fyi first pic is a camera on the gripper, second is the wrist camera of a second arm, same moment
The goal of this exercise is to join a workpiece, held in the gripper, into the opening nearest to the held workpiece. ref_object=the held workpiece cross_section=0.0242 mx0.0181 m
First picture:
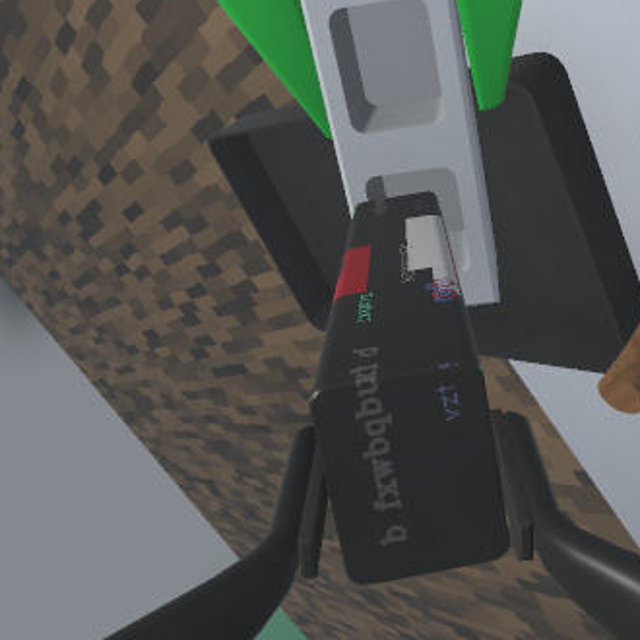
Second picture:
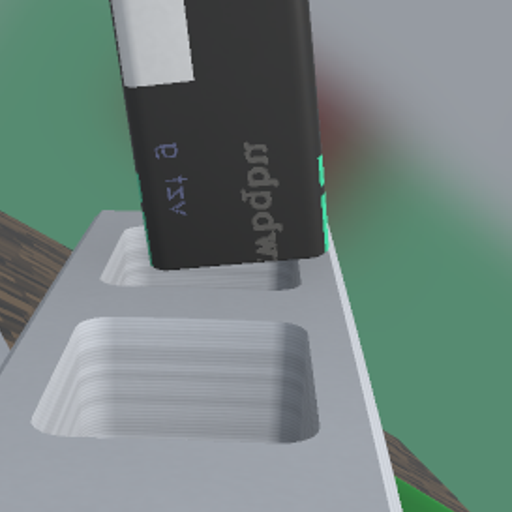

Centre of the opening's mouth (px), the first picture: (418, 226)
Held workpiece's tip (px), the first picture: (404, 250)
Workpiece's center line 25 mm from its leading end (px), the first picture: (405, 293)
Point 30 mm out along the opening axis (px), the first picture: (406, 301)
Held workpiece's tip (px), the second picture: (241, 221)
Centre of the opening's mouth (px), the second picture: (205, 254)
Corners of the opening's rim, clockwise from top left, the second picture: (126, 225), (294, 230), (302, 291), (96, 285)
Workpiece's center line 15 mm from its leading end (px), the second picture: (225, 88)
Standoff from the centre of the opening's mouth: 3 mm
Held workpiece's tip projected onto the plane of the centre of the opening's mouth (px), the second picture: (240, 246)
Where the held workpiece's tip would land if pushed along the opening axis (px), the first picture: (405, 243)
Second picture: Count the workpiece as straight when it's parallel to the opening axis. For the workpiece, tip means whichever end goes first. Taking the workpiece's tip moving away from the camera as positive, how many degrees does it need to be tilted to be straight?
-9°
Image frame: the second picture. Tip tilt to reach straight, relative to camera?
9° toward the camera.
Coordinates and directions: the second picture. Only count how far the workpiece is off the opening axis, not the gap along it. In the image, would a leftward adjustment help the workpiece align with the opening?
Yes
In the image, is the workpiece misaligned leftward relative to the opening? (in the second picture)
No
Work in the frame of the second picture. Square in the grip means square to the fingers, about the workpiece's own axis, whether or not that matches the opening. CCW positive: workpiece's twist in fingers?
+7°
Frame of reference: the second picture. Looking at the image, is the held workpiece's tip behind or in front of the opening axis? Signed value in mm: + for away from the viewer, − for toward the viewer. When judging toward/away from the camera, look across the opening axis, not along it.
4
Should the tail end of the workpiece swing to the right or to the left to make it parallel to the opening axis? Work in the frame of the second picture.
Right
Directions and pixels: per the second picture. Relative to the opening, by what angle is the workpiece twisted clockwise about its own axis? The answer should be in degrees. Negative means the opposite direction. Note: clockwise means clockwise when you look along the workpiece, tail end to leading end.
1
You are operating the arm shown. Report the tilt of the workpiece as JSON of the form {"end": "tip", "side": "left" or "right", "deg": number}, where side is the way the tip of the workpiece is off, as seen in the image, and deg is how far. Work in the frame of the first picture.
{"end": "tip", "side": "left", "deg": 4}
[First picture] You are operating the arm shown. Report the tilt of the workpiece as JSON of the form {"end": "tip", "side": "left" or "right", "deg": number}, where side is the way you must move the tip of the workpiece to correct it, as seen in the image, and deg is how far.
{"end": "tip", "side": "right", "deg": 4}
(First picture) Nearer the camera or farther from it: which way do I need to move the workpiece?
Nearer the camera.
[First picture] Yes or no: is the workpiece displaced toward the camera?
No
